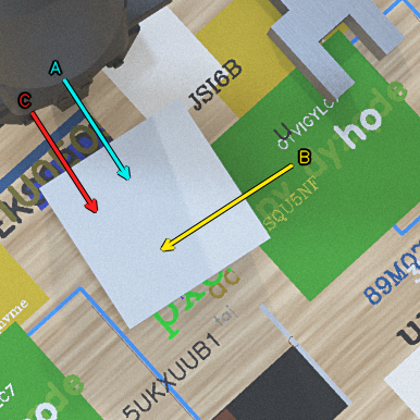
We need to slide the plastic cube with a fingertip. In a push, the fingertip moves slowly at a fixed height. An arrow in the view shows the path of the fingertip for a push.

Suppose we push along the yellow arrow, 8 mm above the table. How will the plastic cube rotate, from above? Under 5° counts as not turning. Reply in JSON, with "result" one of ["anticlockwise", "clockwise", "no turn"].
{"result": "clockwise"}
